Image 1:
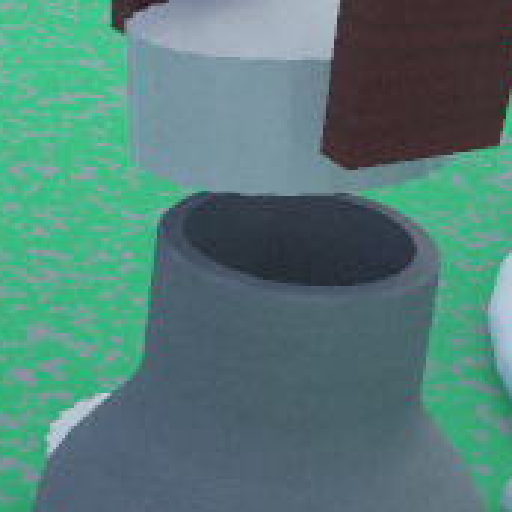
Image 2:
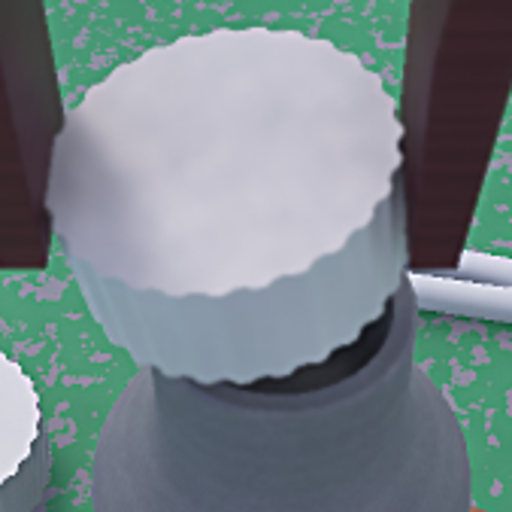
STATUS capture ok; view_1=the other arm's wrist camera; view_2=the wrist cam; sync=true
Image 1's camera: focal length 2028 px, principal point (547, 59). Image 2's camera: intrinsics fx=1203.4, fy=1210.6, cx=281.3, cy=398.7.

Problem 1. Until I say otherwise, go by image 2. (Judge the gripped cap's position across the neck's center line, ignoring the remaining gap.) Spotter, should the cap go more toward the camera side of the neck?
Yes
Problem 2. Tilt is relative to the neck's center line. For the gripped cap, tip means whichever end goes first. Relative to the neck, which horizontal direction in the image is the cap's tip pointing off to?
Right
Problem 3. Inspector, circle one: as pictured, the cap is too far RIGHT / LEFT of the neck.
Left
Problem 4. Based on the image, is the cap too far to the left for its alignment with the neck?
Yes
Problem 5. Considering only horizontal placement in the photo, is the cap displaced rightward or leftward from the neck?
It's displaced leftward.
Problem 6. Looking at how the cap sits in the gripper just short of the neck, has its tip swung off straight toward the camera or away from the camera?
Its tip has swung 3° away from the camera.
